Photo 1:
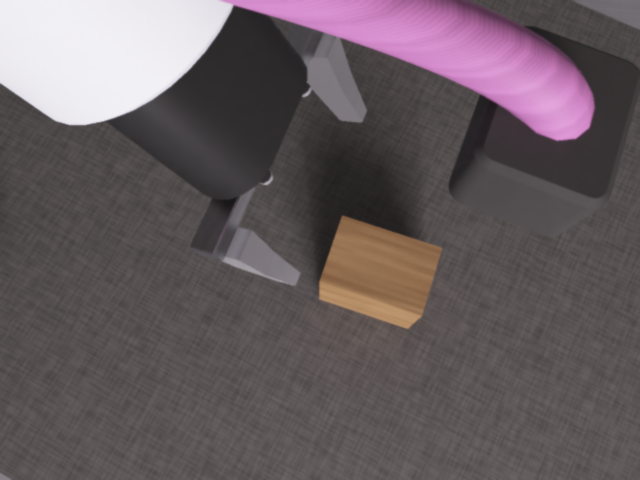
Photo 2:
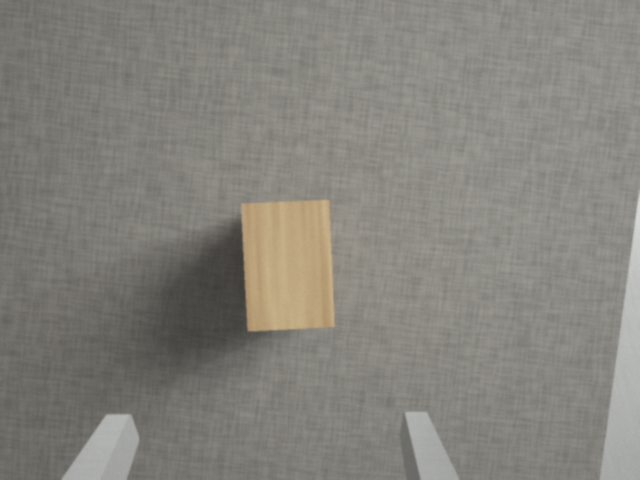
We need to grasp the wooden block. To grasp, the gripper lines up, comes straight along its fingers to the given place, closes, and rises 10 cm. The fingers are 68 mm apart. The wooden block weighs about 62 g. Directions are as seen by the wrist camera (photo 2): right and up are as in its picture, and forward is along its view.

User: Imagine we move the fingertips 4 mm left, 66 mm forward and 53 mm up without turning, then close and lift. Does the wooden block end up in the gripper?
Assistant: No

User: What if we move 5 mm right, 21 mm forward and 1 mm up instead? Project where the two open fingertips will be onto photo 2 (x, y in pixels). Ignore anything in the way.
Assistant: (182, 393) and (406, 391)

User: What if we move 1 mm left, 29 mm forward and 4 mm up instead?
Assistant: (171, 374) and (381, 373)
